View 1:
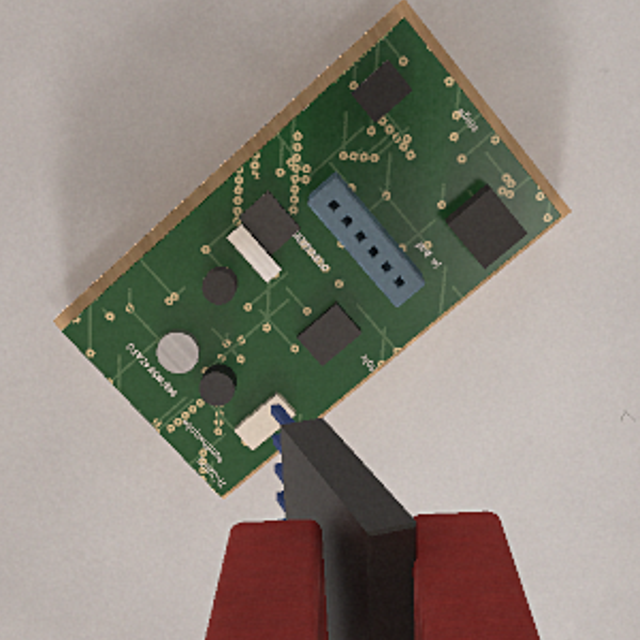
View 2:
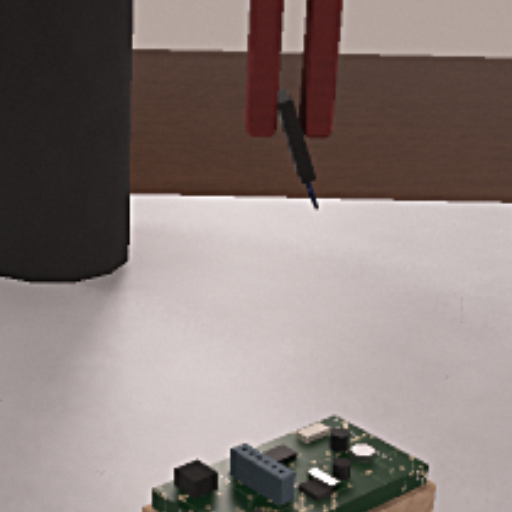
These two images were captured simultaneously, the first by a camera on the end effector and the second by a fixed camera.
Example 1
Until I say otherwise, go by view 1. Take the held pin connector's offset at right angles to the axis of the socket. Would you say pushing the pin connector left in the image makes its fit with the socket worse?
Yes
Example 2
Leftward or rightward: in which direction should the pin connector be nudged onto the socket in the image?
Rightward
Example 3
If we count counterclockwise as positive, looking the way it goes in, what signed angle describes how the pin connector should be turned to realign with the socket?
38°
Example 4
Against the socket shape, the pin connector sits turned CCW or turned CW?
CW
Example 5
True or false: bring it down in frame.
False
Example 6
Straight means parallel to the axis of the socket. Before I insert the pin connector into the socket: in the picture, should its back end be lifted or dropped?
Lifted
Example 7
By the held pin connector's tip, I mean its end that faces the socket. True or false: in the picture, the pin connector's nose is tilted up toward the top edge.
True
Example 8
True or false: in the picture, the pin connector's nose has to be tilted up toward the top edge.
False
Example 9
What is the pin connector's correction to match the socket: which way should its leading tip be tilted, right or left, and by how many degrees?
Right, 20 degrees
